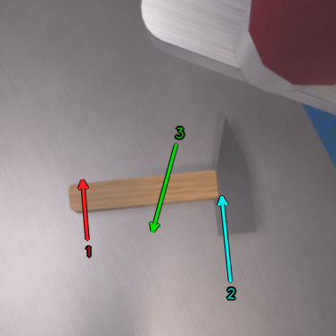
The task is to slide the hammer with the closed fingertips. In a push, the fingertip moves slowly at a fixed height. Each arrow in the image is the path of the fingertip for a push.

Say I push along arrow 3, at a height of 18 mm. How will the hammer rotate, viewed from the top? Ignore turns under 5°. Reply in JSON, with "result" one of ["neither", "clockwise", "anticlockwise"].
{"result": "anticlockwise"}

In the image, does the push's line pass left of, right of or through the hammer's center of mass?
Left of it

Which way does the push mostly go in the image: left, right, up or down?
down

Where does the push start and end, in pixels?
From (176, 144) to (152, 230)
